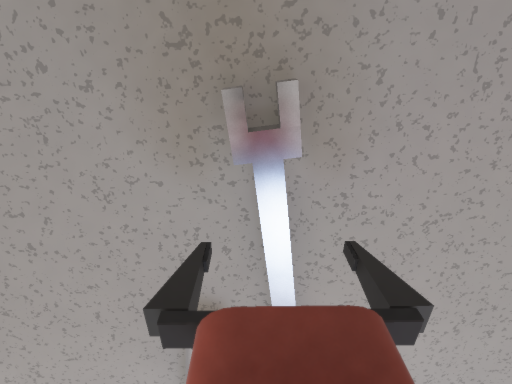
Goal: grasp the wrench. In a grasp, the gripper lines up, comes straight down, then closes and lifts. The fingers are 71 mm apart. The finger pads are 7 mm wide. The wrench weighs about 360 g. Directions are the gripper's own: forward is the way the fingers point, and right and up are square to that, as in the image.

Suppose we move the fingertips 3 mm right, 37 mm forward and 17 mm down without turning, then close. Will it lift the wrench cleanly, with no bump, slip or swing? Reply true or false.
true

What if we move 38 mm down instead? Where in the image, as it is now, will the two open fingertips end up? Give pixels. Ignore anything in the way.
(215, 298) and (333, 297)
